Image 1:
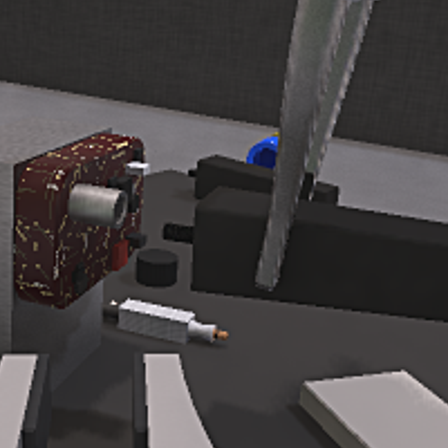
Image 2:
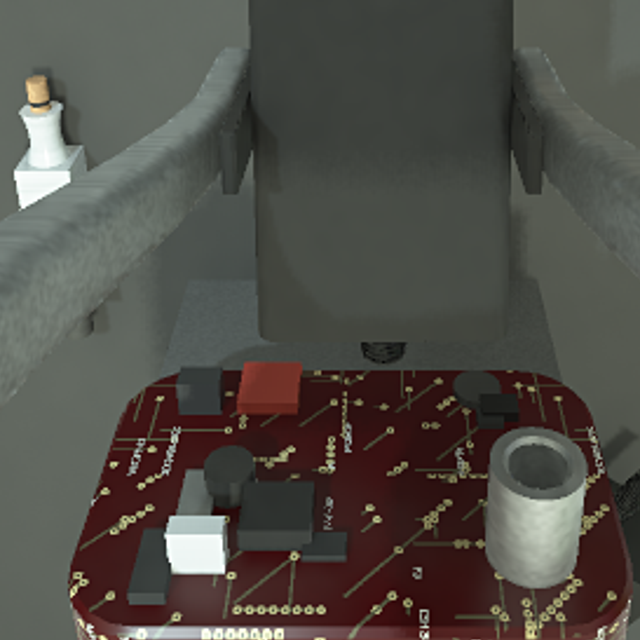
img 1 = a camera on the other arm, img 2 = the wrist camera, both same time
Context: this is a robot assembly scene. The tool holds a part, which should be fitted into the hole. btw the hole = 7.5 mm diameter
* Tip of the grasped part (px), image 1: [164, 231]
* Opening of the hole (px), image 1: [120, 210]
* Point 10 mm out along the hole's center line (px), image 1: [151, 215]
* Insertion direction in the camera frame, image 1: [-0.92, -0.17, 0.34]
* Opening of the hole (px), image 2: [538, 462]
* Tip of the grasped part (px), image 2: [383, 351]
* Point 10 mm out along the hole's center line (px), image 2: [543, 399]
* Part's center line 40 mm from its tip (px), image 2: [381, 75]
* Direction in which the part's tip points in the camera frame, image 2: [0.01, 0.89, 0.45]
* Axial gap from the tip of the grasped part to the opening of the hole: 8.3 mm
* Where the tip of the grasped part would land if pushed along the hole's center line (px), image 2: [383, 400]
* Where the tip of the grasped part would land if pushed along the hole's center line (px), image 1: [141, 226]
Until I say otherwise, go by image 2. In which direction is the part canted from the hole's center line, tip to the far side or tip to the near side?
Far side
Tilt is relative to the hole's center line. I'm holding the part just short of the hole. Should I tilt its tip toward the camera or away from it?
Toward the camera.
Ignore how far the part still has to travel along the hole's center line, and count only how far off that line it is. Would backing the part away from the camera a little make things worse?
Yes
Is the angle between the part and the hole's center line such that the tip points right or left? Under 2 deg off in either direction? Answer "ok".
ok
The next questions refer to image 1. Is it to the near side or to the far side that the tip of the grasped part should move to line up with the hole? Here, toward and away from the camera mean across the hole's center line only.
Near side
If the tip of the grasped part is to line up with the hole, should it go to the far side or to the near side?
Near side
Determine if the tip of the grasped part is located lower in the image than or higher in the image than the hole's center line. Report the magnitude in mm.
Lower, 4.1 mm
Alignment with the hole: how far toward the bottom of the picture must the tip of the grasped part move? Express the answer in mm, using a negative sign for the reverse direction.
-4.1
